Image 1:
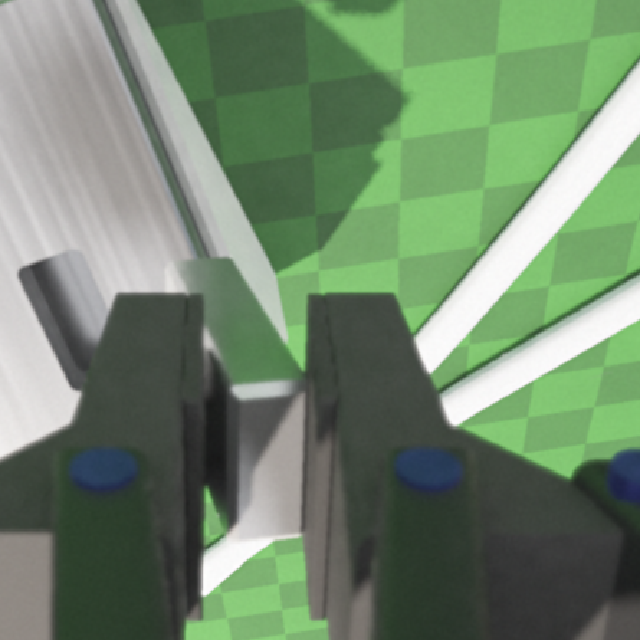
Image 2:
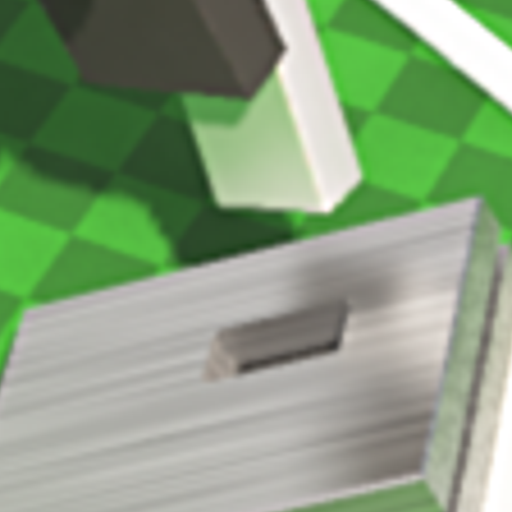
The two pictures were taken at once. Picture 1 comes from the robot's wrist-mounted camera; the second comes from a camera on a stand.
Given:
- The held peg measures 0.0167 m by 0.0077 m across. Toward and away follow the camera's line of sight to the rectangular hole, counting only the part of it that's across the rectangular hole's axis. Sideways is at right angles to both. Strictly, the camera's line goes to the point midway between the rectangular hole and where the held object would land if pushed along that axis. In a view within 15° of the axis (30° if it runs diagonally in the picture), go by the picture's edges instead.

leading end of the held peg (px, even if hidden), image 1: (198, 324)
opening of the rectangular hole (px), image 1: (76, 322)
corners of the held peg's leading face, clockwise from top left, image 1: (172, 265), (224, 261), (224, 381), (174, 386)
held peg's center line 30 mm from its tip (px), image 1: (263, 454)
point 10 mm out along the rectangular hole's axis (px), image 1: (62, 358)
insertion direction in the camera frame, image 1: [0.05, -0.43, 0.90]
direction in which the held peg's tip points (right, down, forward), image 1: [-0.22, -0.42, 0.88]
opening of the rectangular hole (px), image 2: (276, 341)
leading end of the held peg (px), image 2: (291, 196)
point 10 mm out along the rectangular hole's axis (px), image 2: (236, 277)
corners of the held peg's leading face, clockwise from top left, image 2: (227, 207), (257, 181), (356, 186), (327, 212)
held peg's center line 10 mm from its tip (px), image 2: (265, 118)
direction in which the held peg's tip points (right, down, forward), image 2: [0.29, 0.92, 0.27]
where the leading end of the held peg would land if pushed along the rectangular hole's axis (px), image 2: (318, 241)
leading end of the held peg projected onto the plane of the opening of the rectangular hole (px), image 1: (203, 300)

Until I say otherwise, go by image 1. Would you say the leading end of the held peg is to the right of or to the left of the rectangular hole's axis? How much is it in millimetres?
right, 13.8 mm

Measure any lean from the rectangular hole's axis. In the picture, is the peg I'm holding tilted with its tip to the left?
Yes

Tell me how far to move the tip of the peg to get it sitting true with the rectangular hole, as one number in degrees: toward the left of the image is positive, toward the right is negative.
-15°

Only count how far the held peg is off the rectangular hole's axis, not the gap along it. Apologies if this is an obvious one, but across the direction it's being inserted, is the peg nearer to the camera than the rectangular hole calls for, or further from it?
nearer

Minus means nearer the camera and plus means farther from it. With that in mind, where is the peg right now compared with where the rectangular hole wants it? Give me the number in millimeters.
-7.2 mm

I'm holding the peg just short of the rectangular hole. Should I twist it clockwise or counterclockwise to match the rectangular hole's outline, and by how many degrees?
Counterclockwise, 21 degrees.

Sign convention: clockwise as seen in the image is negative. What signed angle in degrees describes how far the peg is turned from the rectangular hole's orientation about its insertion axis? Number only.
-21

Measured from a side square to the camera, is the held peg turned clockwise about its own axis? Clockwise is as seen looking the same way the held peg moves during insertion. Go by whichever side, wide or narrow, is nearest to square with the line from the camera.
yes

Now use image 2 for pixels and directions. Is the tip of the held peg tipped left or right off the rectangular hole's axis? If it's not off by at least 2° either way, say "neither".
left
